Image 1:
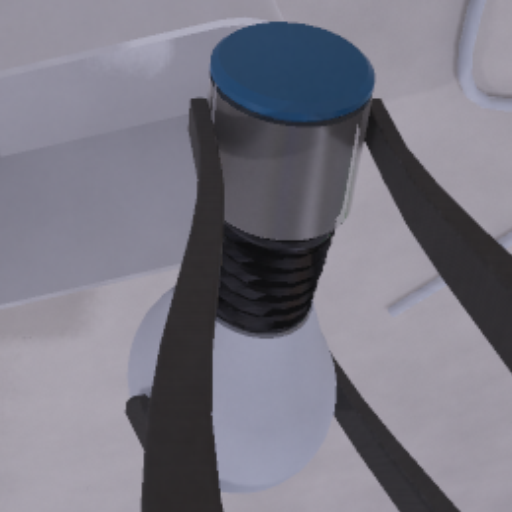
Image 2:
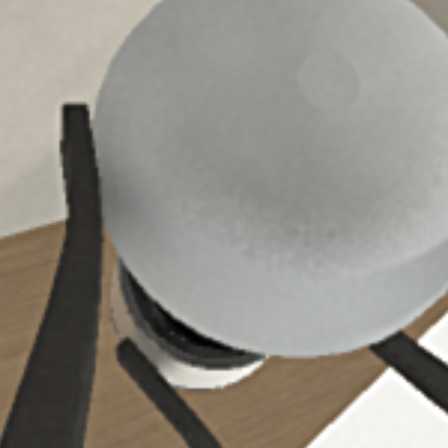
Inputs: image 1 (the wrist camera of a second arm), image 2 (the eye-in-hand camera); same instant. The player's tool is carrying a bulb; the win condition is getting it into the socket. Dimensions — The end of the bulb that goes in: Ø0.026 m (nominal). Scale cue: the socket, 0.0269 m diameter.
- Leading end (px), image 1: (275, 200)
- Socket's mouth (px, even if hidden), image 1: (275, 188)
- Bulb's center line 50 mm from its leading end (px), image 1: (234, 362)
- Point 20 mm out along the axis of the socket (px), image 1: (266, 261)
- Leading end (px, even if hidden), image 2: (215, 269)
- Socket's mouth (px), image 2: (213, 271)
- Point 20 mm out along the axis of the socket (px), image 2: (228, 246)
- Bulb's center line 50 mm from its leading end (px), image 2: (276, 168)
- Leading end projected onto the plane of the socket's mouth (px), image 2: (213, 272)
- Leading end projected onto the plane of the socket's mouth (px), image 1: (276, 189)
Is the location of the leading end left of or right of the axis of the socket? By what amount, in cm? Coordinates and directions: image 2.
0.0 cm
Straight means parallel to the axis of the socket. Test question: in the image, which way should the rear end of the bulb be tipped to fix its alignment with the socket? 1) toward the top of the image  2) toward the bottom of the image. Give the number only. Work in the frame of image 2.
2
